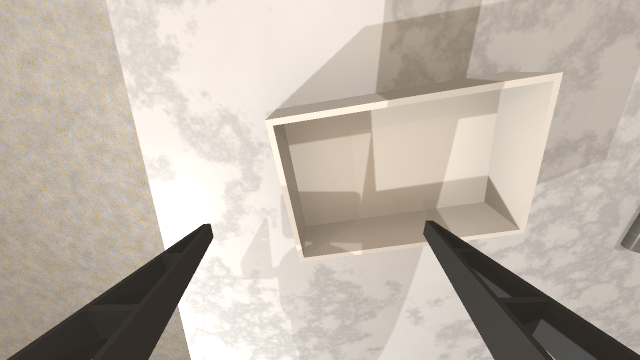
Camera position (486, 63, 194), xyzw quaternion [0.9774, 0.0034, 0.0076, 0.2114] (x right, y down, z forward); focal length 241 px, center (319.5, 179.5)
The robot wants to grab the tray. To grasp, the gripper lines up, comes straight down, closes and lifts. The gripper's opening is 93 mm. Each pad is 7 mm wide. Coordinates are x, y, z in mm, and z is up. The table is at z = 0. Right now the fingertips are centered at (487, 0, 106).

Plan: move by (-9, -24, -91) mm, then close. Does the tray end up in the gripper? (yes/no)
yes
